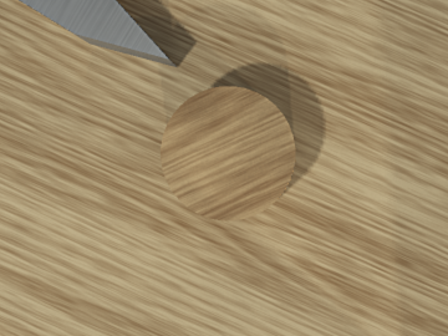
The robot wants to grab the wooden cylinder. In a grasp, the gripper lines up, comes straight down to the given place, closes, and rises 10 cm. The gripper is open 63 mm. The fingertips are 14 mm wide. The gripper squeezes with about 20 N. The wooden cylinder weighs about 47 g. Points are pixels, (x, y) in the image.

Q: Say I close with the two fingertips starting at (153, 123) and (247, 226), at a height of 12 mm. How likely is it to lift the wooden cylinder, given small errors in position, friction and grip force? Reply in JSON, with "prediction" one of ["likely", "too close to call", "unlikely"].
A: {"prediction": "too close to call"}
